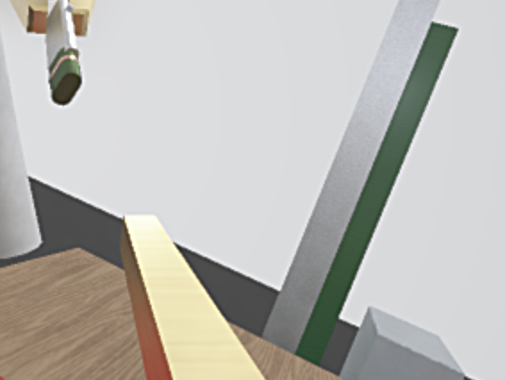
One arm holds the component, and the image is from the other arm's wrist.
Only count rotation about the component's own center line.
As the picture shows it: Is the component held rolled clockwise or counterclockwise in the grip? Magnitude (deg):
23.5 degrees clockwise
